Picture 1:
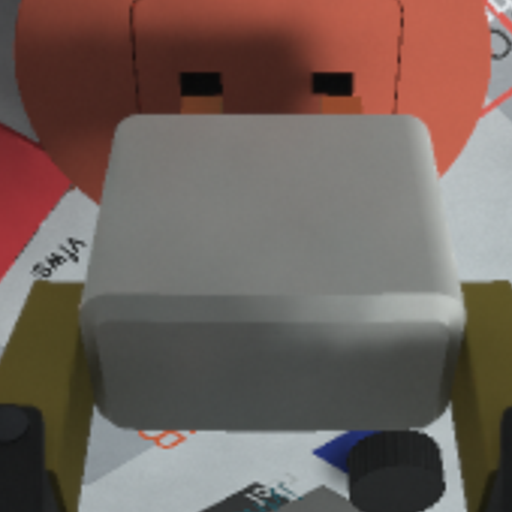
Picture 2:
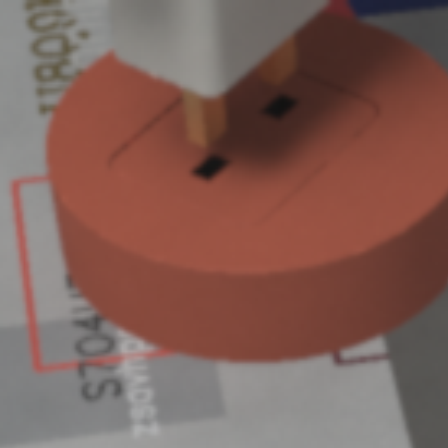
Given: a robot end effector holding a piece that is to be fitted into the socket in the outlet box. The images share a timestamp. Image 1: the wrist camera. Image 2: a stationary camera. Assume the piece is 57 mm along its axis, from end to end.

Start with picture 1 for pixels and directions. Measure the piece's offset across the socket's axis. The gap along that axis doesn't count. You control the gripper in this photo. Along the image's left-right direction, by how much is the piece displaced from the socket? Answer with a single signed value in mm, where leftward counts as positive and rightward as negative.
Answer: -0.9 mm
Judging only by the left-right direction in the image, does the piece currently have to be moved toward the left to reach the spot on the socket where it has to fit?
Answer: Yes
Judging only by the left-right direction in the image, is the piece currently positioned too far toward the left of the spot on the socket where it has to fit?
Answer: No
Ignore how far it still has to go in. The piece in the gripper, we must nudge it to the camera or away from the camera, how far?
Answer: Away from the camera, 1.0 mm.
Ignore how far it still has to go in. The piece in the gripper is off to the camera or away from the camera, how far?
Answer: To the camera, 1.0 mm.
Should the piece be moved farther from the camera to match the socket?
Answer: Yes
